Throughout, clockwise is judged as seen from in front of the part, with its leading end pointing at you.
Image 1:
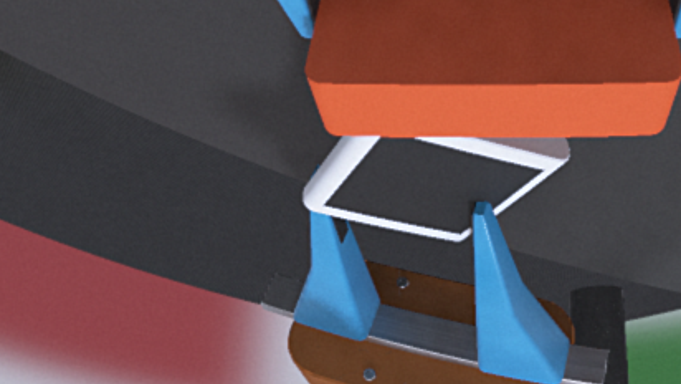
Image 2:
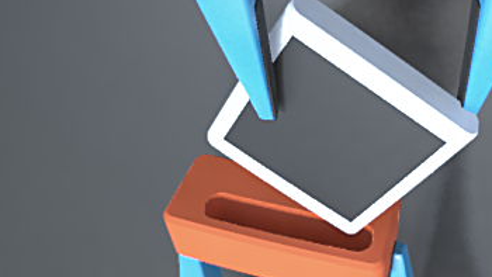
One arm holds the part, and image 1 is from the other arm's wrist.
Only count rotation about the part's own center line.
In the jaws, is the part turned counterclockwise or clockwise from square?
Counterclockwise
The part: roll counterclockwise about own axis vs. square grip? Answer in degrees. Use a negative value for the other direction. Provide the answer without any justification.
19
